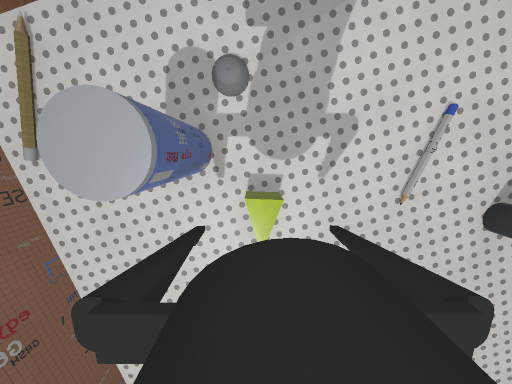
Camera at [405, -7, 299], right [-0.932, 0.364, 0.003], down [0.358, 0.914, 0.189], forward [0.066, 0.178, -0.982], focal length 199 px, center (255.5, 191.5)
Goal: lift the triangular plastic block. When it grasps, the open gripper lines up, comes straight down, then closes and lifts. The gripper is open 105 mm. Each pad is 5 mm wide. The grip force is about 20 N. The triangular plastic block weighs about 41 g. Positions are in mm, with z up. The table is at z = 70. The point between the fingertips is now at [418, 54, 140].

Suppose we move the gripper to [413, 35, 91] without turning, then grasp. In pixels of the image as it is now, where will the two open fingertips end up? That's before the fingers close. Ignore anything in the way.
[213, 194] and [311, 194]

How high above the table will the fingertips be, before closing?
21 mm

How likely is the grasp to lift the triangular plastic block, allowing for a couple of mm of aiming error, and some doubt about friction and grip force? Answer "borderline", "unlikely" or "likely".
borderline
